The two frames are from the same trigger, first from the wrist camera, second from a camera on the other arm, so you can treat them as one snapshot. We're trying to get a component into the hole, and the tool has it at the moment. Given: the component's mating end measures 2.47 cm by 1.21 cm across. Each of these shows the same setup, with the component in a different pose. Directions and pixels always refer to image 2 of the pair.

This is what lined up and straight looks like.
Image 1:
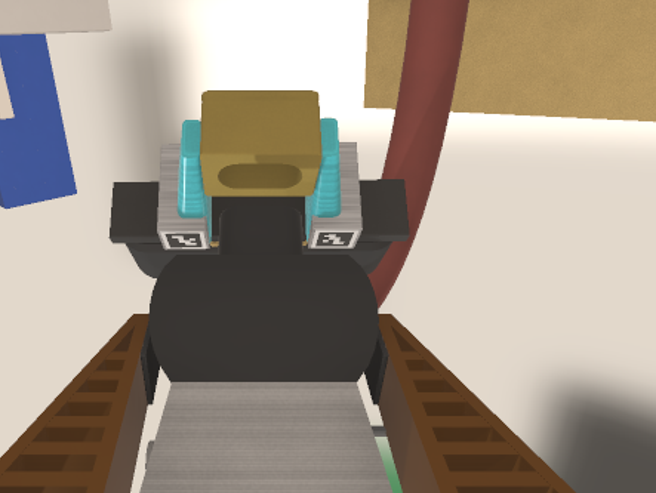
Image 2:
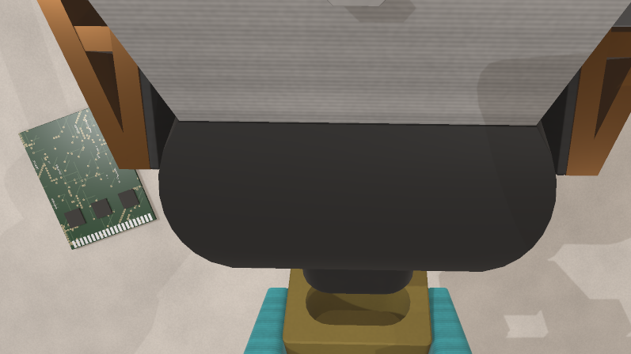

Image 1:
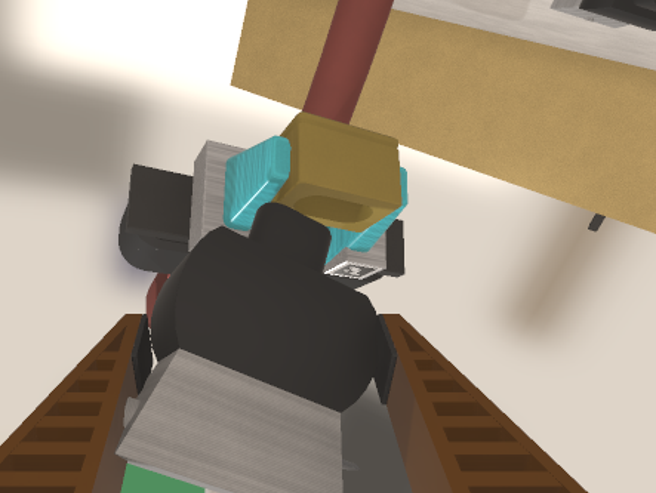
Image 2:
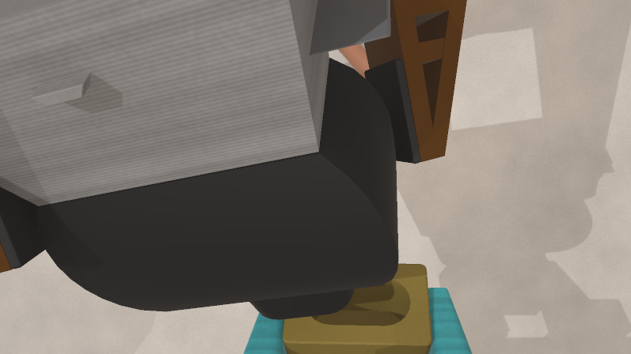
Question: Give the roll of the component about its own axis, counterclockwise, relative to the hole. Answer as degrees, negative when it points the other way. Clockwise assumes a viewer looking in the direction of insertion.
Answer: -1
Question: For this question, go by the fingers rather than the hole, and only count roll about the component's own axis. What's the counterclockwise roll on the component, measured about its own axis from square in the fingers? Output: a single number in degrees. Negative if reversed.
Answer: -24
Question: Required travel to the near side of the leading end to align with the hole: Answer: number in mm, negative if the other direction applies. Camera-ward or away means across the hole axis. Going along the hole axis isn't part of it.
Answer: -1
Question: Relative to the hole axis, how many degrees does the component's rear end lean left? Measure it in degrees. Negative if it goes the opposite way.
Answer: 16
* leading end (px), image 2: (306, 295)
